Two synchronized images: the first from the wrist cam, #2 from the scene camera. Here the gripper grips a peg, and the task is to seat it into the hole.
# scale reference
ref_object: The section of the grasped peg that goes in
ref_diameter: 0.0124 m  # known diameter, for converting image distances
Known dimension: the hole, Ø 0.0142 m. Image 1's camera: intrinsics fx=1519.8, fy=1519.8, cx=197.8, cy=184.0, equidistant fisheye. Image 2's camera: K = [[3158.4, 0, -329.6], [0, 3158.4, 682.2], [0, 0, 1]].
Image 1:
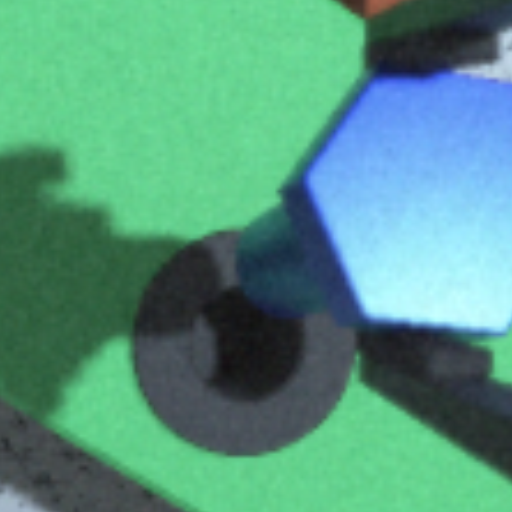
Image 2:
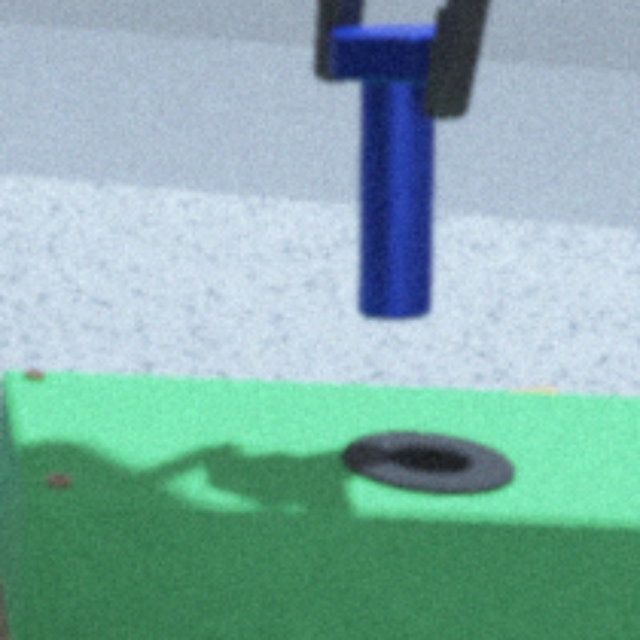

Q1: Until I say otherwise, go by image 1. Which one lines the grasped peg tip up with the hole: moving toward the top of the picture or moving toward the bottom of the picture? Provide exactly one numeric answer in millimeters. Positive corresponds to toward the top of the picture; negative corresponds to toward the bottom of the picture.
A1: -11.3
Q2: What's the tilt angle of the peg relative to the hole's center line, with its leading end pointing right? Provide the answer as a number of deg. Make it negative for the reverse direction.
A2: 0
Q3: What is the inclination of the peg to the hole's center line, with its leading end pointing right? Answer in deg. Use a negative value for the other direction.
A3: 0
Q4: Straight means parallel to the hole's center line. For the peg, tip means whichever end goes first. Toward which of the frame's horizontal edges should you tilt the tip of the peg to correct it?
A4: Toward the top edge
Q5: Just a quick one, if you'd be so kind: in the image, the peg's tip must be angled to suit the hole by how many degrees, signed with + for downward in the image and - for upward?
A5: -10°
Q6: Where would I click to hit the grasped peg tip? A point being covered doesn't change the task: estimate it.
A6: x=288, y=263
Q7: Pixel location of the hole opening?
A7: x=247, y=343
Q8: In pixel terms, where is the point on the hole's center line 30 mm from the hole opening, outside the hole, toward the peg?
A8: x=316, y=374
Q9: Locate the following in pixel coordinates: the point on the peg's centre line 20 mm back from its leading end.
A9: x=343, y=240
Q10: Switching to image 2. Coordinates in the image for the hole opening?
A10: x=428, y=458
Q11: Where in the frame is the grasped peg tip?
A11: x=394, y=315
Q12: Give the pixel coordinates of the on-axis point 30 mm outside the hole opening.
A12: x=453, y=285
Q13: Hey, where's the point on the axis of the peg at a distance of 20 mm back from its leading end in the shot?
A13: x=396, y=195
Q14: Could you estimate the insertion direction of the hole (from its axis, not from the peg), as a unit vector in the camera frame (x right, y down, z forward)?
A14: [-0.03, 0.91, 0.41]
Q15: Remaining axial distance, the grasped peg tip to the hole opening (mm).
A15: 21.7 mm
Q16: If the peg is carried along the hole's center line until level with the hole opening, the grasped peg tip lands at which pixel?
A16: x=378, y=438
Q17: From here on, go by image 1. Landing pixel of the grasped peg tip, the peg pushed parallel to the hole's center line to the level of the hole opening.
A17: x=241, y=253
